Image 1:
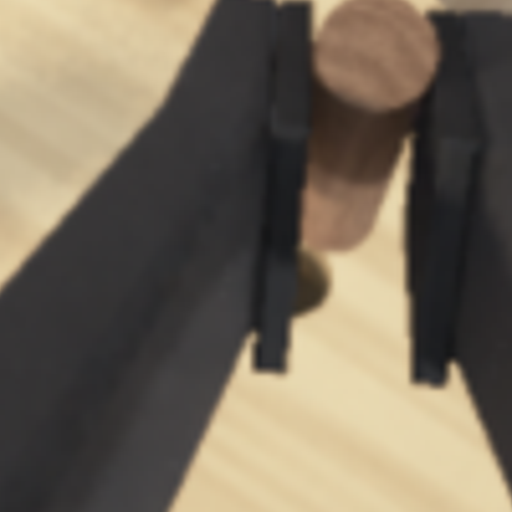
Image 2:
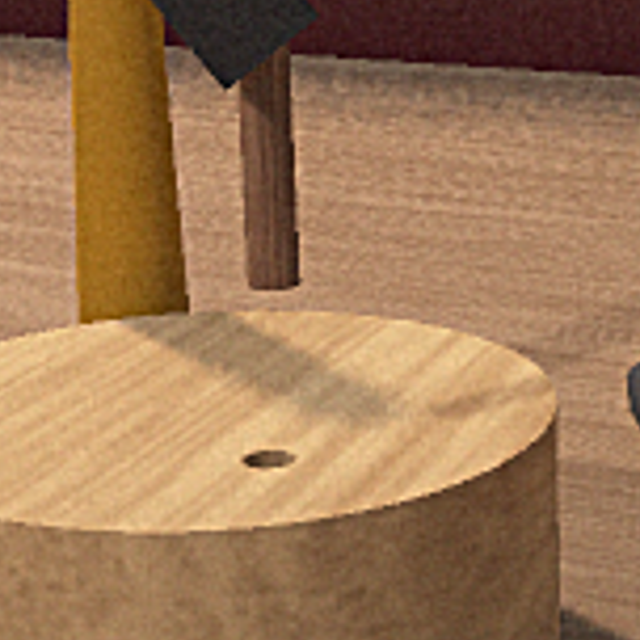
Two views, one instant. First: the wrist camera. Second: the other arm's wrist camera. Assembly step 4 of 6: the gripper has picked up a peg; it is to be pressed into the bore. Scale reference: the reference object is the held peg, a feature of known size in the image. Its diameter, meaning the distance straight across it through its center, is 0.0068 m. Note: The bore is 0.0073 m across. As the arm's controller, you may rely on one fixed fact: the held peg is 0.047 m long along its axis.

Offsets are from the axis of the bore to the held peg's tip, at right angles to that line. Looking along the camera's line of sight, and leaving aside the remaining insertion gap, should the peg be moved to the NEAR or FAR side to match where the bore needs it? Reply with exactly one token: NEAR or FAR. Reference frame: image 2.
FAR
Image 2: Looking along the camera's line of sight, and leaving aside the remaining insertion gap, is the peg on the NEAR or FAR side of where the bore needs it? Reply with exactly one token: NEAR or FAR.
NEAR
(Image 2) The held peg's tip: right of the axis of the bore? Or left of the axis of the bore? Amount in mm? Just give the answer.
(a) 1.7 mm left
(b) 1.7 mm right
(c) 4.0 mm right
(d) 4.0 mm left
b
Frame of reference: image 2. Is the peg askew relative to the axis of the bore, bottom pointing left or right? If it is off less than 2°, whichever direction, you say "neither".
neither
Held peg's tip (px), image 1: [333, 211]
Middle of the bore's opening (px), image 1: [292, 277]
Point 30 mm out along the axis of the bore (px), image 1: [304, 215]
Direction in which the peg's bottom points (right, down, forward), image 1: [0.06, 0.26, 0.97]
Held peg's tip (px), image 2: [273, 284]
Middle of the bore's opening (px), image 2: [269, 459]
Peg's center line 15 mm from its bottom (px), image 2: [268, 170]
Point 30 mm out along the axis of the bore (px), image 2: [258, 239]
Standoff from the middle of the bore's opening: 24.6 mm
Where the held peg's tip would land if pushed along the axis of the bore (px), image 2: [282, 464]
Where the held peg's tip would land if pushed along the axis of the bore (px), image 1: [320, 262]
